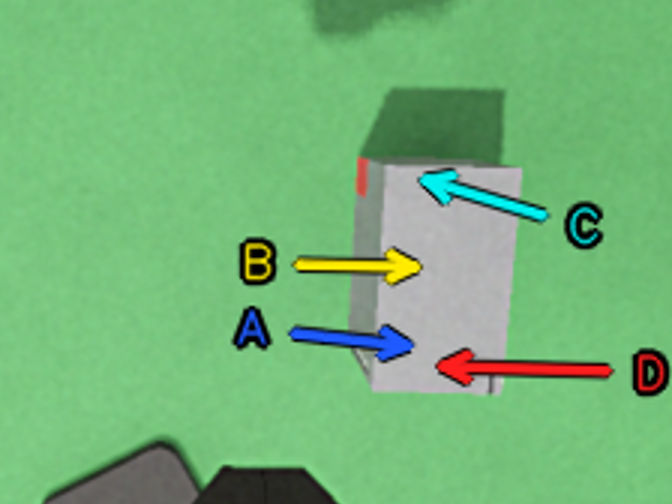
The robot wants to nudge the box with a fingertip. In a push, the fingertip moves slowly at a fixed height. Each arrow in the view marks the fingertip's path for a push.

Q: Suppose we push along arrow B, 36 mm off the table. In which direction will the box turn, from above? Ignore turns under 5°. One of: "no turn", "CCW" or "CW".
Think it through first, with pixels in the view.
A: The push goes from [299, 264] to [414, 267].
In the view, it goes mostly right.
The center of mass is at [423, 266]. Projected to the push's height, it's at [427, 269].
The push's line passes through the center of mass.
Pushing right, through the center of mass, slides it with almost no turn.
Answer: no turn
